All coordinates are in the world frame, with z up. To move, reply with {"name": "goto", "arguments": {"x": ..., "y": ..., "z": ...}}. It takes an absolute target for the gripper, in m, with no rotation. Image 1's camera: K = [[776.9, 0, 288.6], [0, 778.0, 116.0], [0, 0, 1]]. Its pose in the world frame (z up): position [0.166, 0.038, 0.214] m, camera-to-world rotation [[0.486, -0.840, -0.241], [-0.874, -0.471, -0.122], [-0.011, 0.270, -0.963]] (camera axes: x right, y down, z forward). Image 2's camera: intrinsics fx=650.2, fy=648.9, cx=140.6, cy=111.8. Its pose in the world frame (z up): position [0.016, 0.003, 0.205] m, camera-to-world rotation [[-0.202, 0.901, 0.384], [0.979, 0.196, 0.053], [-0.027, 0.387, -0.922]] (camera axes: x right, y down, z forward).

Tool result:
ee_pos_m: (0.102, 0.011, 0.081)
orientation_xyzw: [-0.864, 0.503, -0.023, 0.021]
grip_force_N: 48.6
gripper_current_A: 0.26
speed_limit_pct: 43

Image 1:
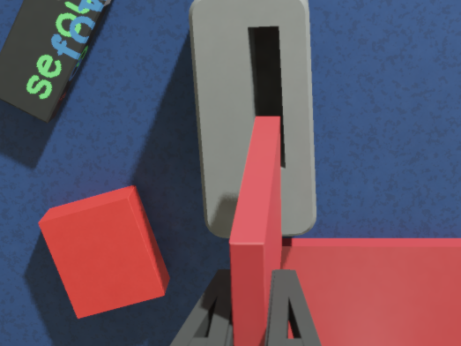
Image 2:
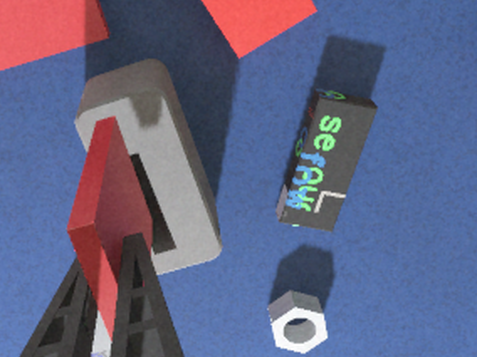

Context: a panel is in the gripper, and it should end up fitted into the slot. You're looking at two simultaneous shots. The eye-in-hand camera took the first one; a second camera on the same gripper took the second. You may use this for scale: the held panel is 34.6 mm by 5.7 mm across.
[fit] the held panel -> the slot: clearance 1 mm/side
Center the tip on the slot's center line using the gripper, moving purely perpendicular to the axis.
{"name": "goto", "arguments": {"x": 0.118, "y": 0.021, "z": 0.081}}
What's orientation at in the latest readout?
[-0.864, 0.503, -0.023, 0.021]
